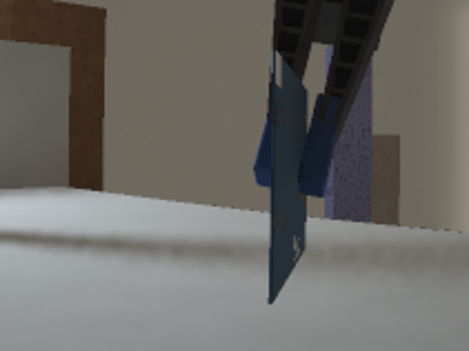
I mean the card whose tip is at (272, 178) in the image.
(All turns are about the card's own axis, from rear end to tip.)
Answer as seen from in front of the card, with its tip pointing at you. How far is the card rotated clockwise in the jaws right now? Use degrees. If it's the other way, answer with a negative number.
-10
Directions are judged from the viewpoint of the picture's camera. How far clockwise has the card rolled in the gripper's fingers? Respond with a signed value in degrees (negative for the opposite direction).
-10
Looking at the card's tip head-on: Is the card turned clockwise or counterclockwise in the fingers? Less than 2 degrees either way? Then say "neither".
Counterclockwise
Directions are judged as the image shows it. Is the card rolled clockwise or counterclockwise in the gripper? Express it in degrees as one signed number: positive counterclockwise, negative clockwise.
10
